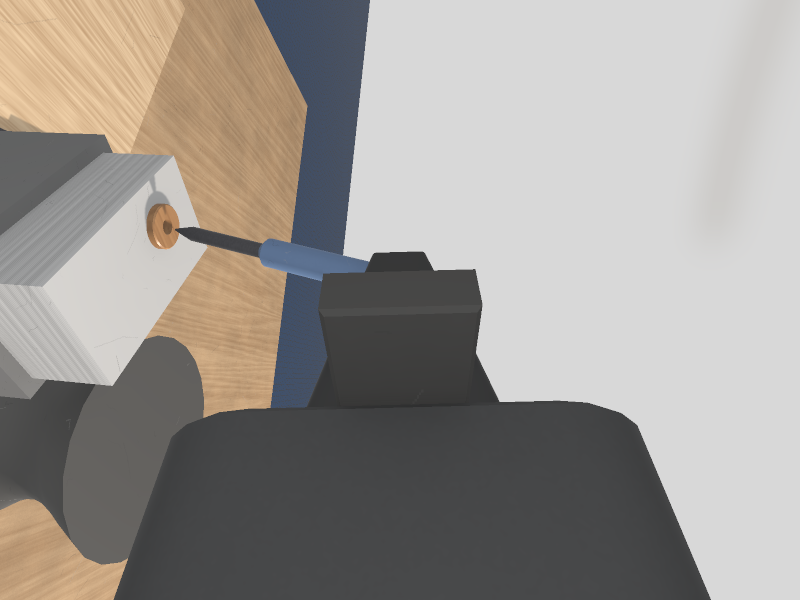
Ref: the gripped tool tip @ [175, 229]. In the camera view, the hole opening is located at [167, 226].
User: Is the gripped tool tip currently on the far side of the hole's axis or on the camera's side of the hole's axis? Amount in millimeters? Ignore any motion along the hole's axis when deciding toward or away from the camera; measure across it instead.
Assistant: 0 mm
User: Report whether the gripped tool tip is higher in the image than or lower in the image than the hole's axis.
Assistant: lower
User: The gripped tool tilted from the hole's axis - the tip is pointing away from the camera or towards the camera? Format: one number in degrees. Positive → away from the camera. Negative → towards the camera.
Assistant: 11.8
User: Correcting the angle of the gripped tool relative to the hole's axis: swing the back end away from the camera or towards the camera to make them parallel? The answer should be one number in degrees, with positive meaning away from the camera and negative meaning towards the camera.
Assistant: 11.8
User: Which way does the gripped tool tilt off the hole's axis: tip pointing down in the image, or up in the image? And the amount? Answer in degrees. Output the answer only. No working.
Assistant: up, 8.6°
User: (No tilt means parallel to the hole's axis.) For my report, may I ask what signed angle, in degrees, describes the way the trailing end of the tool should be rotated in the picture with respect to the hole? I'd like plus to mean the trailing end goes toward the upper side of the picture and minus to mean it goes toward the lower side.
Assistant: +8.6°
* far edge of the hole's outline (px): [172, 227]
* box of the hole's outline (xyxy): [162, 218, 172, 234]
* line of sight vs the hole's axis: 58.0°
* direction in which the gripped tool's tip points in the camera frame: [-0.93, -0.24, 0.29]
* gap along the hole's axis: 3 mm
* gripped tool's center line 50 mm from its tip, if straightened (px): [333, 238]
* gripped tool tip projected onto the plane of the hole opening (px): [167, 229]
